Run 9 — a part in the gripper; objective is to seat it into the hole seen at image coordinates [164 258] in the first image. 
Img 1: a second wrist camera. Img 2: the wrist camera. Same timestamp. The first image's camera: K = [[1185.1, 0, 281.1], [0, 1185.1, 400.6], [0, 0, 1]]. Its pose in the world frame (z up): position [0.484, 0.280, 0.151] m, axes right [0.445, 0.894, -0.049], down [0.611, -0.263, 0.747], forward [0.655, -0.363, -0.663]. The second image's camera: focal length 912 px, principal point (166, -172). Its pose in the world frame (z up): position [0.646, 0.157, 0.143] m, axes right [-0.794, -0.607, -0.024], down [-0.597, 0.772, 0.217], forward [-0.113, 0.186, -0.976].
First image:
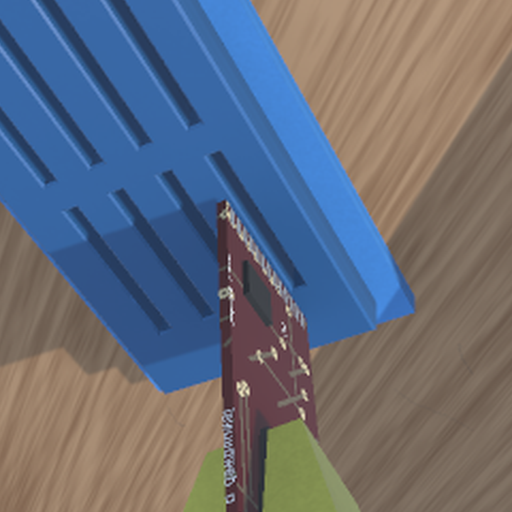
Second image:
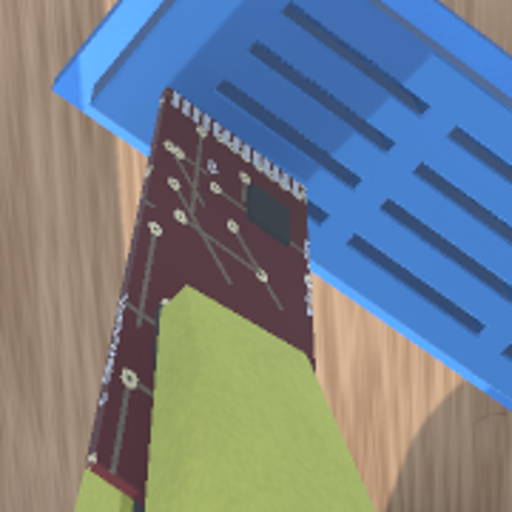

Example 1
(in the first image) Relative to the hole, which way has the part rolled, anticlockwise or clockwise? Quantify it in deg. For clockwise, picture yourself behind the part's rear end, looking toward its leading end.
0°

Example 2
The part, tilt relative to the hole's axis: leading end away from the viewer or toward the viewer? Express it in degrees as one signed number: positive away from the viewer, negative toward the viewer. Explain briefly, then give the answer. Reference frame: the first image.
Leading end at (263, 263)
30 mm back along its center line: (273, 403)
If it were straight, that would be at (250, 406)
The difference has a component of 4.9 px toward the viewer
At about 4.74 px/mm, that's 4.9 / 4.74 = 1.0 mm
Its rear end leans asin(1.0 / 30) = 2° that way, so its leading end points away from the viewer
=> 2

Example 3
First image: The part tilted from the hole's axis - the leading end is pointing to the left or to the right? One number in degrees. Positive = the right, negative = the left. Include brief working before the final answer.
Leading end at (263, 263)
30 mm back along its center line: (273, 403)
If it were straight, that would be at (250, 406)
The difference has a component of 21.9 px to the right
At about 7.15 px/mm, that's 21.9 / 7.15 = 3.1 mm
Its rear end leans asin(3.1 / 30) = 6° that way, so its leading end points to the left
=> -6

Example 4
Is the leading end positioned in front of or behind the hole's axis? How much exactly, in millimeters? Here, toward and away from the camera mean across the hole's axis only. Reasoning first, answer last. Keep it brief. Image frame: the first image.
The first image: leading end at (263, 263), hole at (164, 258)
The second image: leading end at (234, 139), hole at (323, 98)
Let g be the gap along the axis, d the offset away from the first image's camera, and s the offset to the right in the first image
s ≈ 15.4 mm
In the first image it looks -2.0 mm out along the axis: 0.67 g + 0.74 d - 0.04 s = -2.0
In the second image it looks 2.7 mm out along the axis: 0.5 g - 0.87 d + 0.02 s = 2.7
Solving: g = 0.6 mm, d = -2.4 mm
=> 2.4 mm in front
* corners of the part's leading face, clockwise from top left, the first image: (216, 202), (225, 198), (306, 318), (297, 321)
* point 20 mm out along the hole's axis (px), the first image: (149, 349)
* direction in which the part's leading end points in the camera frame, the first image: [-0.06, -0.73, 0.68]
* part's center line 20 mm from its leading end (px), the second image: (228, 227)
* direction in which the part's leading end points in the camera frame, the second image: [0.11, -0.28, 0.95]
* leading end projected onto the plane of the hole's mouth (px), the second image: (234, 137)
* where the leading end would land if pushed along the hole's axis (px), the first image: (263, 260)

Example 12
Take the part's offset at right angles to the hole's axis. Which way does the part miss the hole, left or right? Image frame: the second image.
left

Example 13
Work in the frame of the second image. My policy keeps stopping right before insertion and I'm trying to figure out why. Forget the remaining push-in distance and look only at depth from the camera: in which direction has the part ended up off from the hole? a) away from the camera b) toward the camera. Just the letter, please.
a

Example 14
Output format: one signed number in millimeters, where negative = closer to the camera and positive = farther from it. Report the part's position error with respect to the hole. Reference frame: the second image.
4.2

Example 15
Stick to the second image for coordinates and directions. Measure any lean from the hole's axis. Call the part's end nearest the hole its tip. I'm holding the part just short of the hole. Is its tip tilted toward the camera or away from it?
Toward the camera.

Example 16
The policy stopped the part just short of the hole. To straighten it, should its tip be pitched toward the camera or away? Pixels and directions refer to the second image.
Its tip should be pitched away from the camera.
